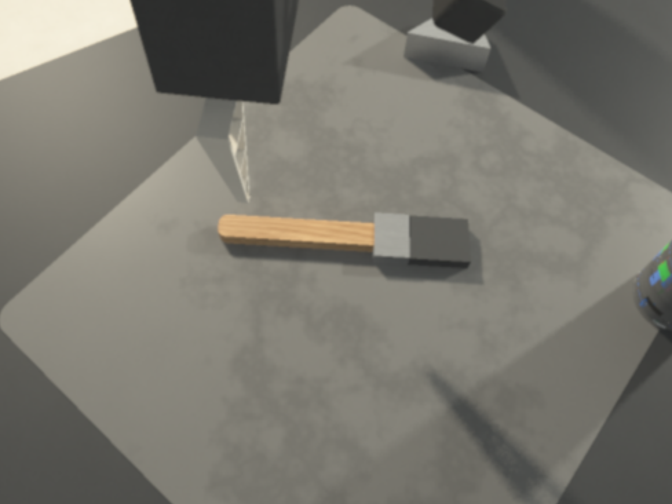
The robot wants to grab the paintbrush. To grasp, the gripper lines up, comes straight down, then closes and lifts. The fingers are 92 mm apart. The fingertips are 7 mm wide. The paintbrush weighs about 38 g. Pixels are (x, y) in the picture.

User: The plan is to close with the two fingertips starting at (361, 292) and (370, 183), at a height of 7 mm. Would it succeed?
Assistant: Yes
